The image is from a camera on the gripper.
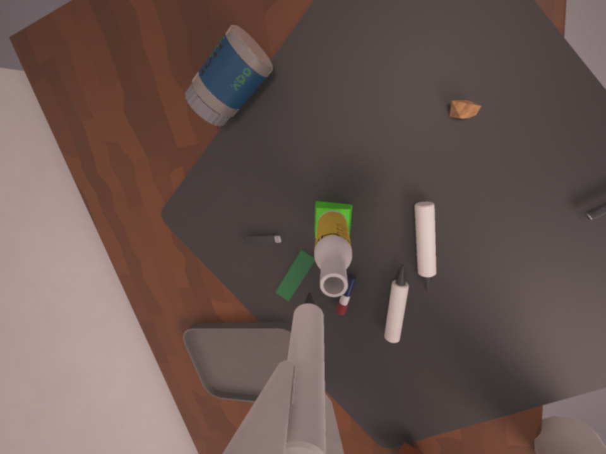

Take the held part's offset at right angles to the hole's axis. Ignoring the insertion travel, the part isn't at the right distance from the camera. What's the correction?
Bring it closer to the camera.
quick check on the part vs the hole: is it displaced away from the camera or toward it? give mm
away from the camera, 5.6 mm
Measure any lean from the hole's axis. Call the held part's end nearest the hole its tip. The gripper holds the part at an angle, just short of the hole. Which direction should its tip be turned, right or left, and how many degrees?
Right, 2 degrees
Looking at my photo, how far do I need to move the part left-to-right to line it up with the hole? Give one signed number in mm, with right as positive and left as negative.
+14.4 mm
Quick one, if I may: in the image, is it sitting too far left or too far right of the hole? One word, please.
left
